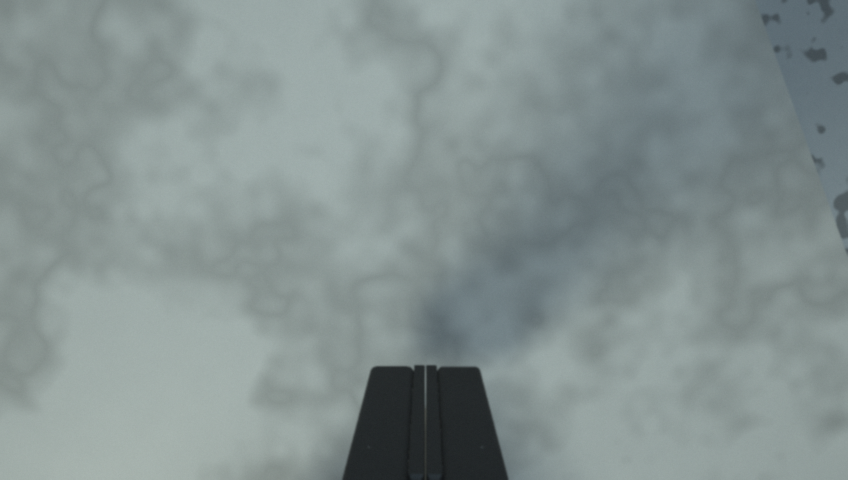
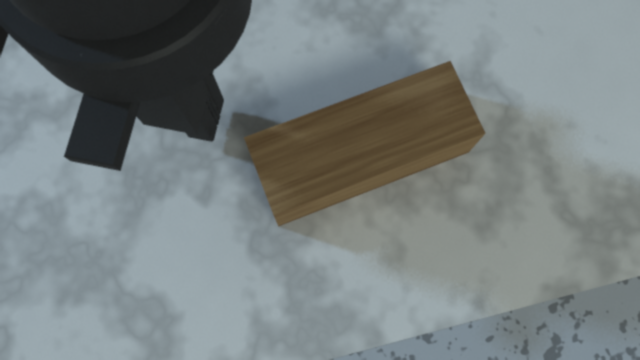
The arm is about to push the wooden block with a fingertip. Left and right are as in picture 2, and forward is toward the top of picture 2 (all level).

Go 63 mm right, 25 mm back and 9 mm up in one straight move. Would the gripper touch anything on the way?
Yes.
